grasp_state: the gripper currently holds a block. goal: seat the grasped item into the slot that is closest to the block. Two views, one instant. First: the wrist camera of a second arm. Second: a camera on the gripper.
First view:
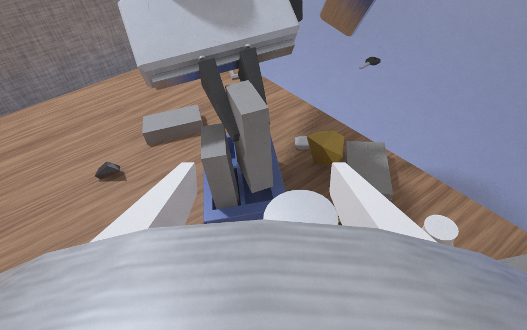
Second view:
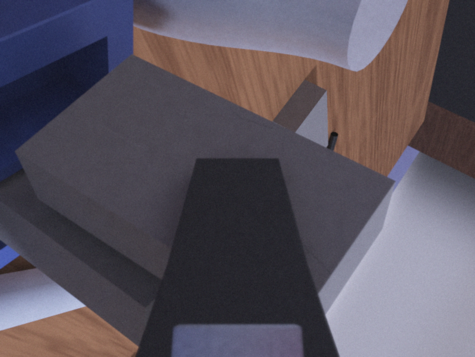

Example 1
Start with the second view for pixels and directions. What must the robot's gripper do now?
Turn the block 12° clockwise, as seen from its back end. Then guide it straight in.
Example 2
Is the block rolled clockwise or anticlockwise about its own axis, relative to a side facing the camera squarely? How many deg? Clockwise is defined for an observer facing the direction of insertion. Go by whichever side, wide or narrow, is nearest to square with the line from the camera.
29° clockwise
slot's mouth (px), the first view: (255, 182)
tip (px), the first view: (254, 173)
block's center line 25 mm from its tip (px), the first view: (251, 150)
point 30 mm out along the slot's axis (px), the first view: (251, 156)
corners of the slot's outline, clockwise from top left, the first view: (240, 167), (265, 163), (273, 199), (245, 204)
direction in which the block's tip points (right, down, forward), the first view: [0.06, 0.72, 0.69]
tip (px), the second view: (85, 125)
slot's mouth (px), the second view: (46, 106)
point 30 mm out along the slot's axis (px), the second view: (132, 160)
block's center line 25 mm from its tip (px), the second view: (162, 168)
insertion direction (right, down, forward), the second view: [-0.80, -0.47, 0.37]
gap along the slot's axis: 12.6 mm
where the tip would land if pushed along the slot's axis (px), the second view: (51, 103)
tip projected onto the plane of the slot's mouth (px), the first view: (256, 183)
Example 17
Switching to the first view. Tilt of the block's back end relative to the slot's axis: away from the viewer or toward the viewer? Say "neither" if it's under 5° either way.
neither
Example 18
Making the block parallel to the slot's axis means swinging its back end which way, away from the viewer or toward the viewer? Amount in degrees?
1° away
